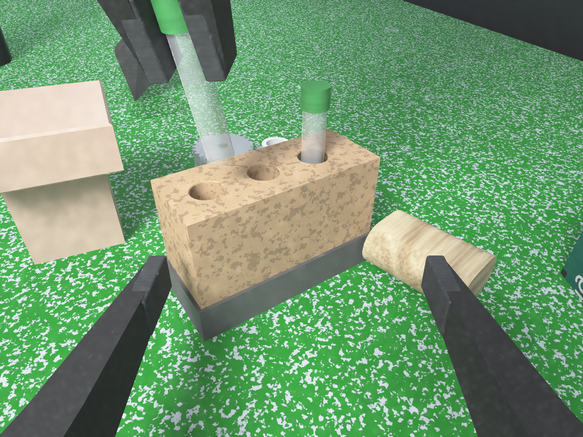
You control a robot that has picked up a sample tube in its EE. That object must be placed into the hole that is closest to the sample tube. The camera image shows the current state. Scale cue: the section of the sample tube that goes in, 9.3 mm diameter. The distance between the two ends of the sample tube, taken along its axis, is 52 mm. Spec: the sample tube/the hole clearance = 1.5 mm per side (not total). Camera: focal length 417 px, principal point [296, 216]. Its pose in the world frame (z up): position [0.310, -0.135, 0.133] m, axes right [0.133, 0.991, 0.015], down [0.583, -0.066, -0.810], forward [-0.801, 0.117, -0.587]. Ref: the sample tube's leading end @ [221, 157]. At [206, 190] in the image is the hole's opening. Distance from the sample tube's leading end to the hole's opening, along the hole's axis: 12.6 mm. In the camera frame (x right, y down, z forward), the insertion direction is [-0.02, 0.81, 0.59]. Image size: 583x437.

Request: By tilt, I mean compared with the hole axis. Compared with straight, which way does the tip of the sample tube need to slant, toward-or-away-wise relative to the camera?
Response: Toward the camera
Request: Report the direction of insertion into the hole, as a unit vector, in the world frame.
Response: [0.00, 0.00, -1.00]
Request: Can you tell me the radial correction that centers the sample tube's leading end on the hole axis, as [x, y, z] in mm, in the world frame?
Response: [-0.5, -6.2, 0.0]
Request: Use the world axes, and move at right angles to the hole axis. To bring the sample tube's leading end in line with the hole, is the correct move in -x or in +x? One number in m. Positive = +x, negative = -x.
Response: -0.0005
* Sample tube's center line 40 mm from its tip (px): [185, 37]
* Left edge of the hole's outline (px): [189, 191]
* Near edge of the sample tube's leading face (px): [222, 164]
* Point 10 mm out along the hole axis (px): [203, 165]
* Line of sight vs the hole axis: 58 degrees
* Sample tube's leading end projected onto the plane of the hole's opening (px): [224, 189]
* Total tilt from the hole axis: 11 degrees
